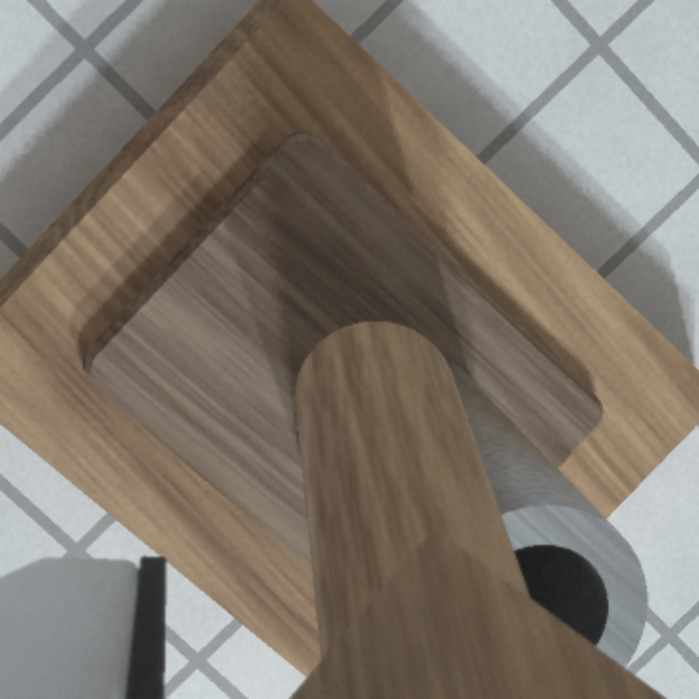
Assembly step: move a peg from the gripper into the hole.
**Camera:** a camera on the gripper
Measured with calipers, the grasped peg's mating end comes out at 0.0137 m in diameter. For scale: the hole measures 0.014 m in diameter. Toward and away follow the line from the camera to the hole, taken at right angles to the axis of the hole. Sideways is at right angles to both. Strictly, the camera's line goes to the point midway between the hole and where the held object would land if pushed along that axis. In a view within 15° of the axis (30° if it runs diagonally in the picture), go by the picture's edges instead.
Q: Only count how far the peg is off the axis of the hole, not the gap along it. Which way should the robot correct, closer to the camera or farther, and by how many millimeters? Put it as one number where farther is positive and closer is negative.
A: +29 mm
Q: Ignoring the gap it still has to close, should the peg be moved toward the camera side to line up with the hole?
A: No
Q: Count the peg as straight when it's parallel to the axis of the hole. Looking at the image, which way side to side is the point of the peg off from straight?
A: Right
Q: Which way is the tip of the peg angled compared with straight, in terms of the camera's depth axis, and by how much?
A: Away from the camera, 7.8°
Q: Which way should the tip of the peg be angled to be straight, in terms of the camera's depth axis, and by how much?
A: Toward the camera, 7.8°
